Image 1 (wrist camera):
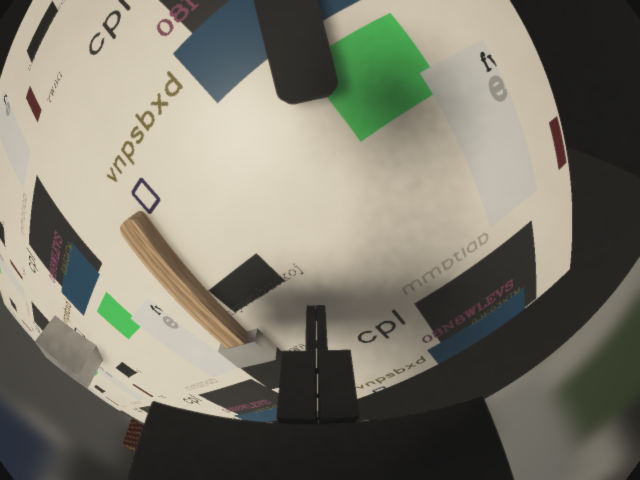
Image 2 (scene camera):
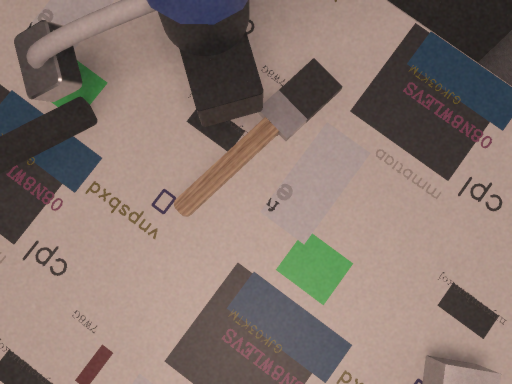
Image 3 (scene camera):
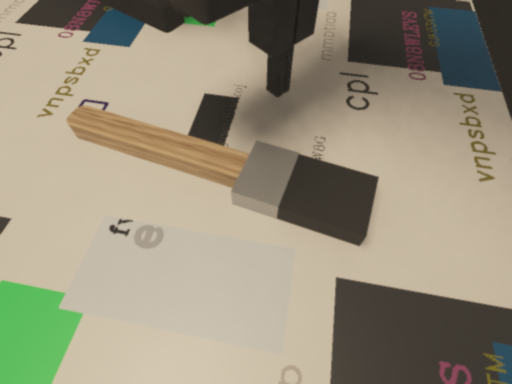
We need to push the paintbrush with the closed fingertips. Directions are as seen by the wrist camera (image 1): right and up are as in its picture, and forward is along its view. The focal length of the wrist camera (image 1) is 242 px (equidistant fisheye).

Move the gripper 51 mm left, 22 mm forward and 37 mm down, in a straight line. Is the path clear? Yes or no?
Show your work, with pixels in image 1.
Path of the gripper's tip: [315, 311] to [250, 345]
Height above the table: 8 mm to 6 mm
After 46 mm, a finger hits the paintbrush at [260, 348].
Answer: No

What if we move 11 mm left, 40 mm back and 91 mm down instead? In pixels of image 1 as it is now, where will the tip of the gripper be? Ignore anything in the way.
[298, 457]

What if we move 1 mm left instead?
[314, 311]
